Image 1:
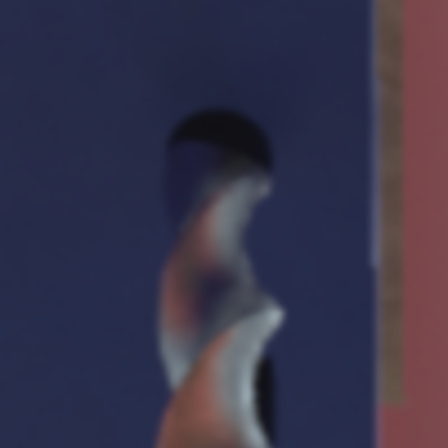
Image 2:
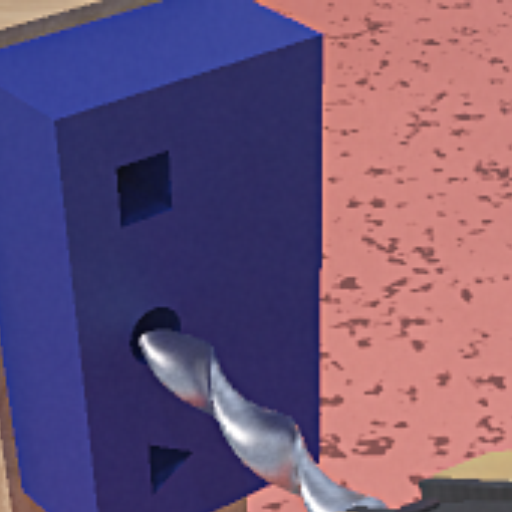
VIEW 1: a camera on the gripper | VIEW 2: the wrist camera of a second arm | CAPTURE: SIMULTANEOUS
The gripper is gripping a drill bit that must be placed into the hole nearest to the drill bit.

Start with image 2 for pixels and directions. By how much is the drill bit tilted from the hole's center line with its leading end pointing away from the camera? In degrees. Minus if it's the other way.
2.2
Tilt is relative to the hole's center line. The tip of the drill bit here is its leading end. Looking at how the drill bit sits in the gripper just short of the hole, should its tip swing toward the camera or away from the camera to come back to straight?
Its tip should swing 2.2° toward the camera.
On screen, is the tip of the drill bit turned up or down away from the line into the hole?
up
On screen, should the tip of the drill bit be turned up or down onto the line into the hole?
down
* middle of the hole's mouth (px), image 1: (218, 157)
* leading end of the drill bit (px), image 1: (217, 169)
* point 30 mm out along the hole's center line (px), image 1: (182, 357)
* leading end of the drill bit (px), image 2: (163, 342)
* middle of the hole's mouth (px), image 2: (155, 335)
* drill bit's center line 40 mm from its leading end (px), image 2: (319, 489)
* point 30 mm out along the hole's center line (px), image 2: (285, 428)
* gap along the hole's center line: 2.1 mm
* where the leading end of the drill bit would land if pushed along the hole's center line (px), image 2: (155, 336)
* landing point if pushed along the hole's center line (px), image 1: (219, 157)
